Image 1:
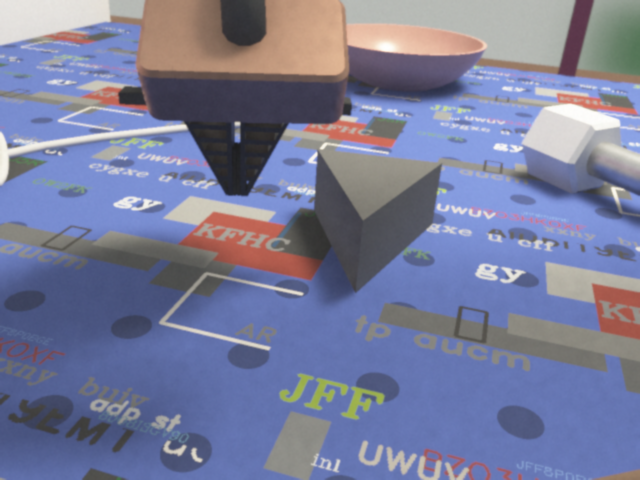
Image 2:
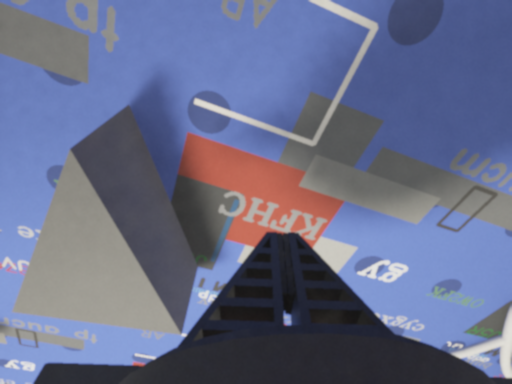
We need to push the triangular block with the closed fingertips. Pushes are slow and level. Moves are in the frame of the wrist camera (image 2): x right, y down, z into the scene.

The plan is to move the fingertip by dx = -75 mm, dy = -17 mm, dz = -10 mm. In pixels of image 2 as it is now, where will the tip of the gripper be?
(44, 193)

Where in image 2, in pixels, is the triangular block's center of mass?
(115, 246)

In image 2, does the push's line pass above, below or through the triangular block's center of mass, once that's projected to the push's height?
Above it

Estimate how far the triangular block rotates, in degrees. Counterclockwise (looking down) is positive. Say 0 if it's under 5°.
33
